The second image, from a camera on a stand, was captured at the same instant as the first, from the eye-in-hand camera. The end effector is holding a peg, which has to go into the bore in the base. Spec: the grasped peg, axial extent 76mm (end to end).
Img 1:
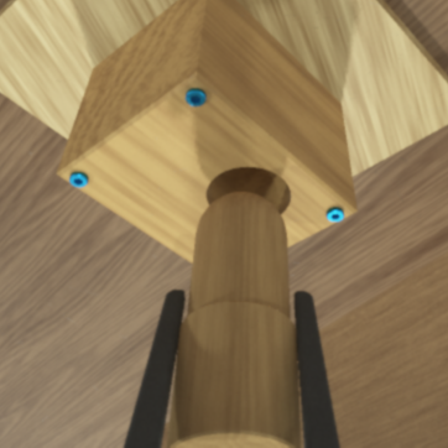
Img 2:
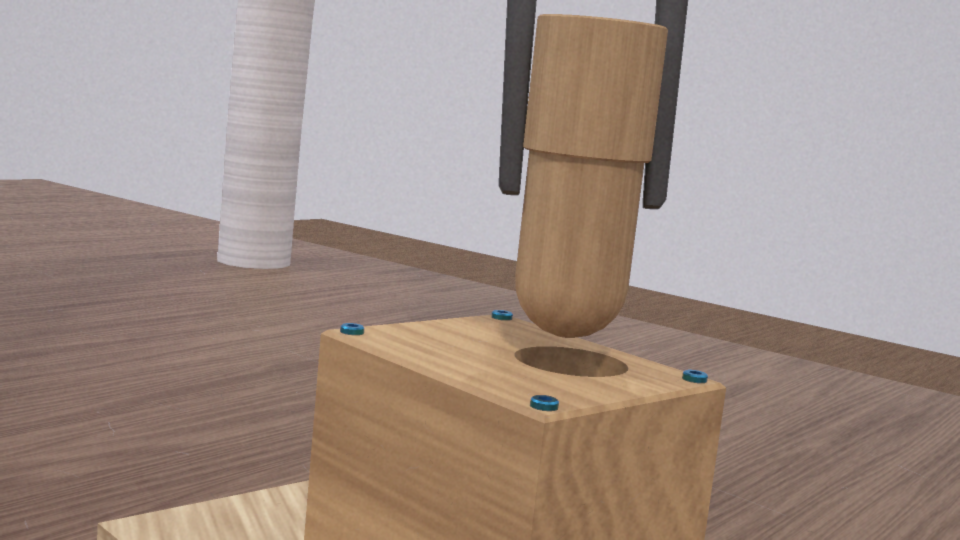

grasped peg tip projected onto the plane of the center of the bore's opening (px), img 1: (243, 190)
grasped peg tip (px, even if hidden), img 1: (242, 203)
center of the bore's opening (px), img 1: (248, 196)
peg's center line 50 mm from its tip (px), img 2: (589, 132)
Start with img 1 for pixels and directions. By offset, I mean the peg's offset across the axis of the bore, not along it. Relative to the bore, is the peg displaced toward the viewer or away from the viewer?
Toward the viewer
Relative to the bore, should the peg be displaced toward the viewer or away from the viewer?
Away from the viewer
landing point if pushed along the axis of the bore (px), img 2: (562, 357)
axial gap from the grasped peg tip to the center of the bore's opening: 5.6 mm
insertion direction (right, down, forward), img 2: [-0.10, 0.98, 0.16]
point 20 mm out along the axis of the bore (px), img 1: (247, 246)
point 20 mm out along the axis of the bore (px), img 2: (580, 281)
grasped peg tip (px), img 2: (565, 335)
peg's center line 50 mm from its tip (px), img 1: (237, 352)
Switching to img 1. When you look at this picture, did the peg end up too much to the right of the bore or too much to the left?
left
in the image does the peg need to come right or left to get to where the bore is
right
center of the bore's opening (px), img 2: (571, 360)
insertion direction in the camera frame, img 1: [0.01, -0.63, 0.78]
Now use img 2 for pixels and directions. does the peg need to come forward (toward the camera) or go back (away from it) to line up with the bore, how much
forward, 2.7 mm
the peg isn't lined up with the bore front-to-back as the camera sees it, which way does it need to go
forward, toward the camera
